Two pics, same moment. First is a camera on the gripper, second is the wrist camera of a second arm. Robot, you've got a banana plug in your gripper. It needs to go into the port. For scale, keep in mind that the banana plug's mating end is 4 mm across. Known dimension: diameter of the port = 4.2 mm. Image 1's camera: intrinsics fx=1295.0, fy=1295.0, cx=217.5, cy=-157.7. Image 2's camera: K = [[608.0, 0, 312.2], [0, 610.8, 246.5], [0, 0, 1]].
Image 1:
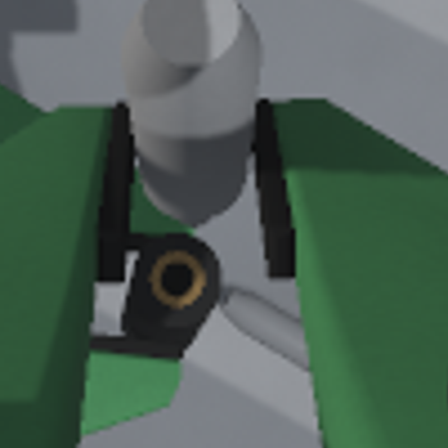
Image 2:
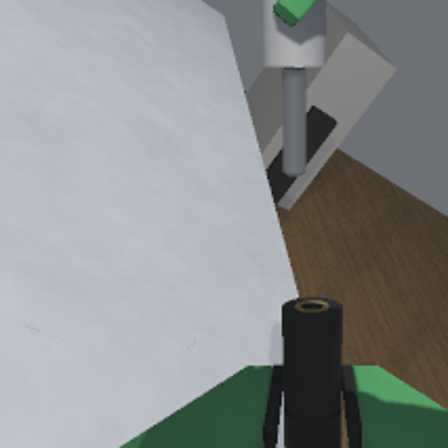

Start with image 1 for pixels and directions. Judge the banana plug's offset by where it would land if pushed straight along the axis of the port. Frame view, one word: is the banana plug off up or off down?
up
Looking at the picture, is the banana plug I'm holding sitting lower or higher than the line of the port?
higher
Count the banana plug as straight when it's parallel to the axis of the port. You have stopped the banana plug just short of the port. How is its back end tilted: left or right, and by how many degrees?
Left, 5°
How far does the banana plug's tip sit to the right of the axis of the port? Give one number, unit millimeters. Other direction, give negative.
0.0
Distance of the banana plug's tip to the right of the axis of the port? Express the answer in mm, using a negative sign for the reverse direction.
0.0
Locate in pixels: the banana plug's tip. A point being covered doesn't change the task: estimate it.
(194, 209)
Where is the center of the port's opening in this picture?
(177, 279)
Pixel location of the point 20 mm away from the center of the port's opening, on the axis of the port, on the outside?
(191, 245)
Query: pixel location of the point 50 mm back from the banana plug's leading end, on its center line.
(191, 52)
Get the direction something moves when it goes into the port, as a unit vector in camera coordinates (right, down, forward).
[-0.10, 0.48, 0.87]
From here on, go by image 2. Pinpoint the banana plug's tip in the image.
(294, 174)
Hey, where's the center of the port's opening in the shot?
(312, 306)
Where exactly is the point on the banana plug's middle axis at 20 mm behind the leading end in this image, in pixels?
(294, 53)
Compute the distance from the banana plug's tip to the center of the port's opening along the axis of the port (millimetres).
24.0 mm
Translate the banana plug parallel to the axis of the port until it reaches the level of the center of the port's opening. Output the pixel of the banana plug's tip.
(296, 307)
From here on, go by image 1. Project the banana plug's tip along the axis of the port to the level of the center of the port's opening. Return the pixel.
(177, 254)
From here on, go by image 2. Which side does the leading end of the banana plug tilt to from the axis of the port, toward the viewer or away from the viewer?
away
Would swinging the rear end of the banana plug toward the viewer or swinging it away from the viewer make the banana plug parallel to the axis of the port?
away
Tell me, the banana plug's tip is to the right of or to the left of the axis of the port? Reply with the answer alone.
left
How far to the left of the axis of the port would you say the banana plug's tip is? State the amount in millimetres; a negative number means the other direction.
+2.8
